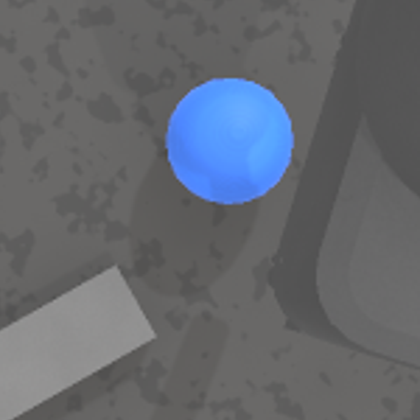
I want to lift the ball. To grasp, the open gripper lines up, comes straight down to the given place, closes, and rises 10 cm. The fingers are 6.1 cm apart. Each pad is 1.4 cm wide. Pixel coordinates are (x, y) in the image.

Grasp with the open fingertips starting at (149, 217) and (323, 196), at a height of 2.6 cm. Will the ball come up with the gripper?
No.
